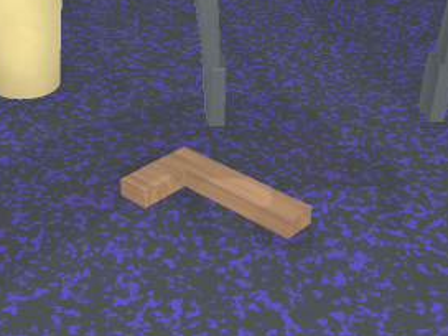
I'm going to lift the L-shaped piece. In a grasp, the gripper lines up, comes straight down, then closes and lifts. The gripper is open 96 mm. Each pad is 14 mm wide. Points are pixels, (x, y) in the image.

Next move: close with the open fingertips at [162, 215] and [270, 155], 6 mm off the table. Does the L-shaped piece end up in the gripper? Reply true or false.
true
